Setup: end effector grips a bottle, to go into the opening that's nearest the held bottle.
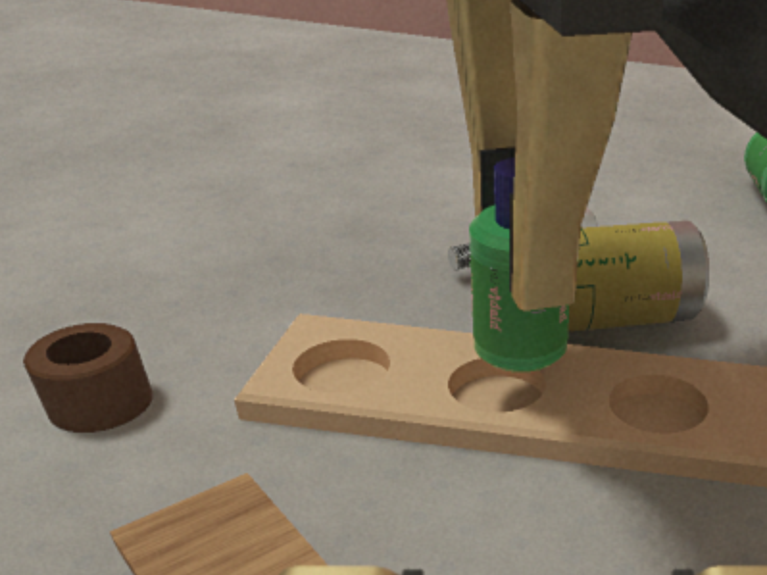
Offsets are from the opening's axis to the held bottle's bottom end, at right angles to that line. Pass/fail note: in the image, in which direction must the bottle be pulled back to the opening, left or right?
Left
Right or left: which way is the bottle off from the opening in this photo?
It's off to the right.
